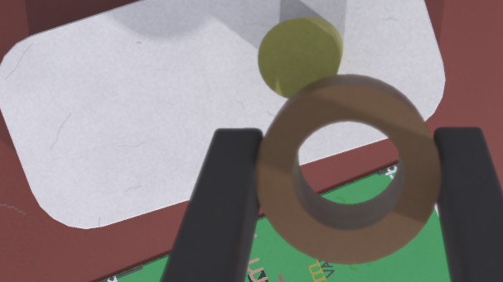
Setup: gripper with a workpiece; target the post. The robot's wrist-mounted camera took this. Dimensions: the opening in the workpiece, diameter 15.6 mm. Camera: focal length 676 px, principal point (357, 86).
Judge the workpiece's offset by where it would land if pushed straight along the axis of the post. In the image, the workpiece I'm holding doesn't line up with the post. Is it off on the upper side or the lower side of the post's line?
lower
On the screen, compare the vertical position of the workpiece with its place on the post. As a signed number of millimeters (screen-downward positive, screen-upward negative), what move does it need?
-14.3 mm
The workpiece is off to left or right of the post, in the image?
Right
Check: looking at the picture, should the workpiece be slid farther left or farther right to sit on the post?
Farther left
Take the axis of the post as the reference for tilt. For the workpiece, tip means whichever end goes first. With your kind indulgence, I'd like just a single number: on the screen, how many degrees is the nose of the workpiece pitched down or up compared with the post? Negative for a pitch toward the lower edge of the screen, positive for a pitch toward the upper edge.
+2.1°
